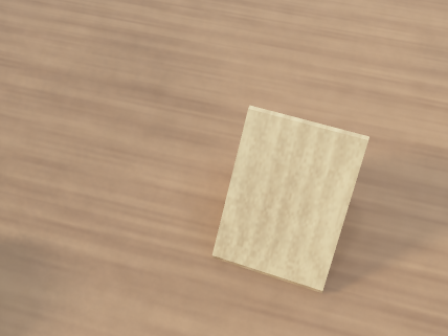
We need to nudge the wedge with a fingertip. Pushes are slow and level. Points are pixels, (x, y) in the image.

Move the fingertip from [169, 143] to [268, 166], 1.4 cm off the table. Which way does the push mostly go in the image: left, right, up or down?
right

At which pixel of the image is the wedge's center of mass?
[290, 194]

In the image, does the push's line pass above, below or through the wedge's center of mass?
Above it

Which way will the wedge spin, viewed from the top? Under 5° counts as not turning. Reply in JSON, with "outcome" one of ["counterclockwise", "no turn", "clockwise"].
{"outcome": "clockwise"}
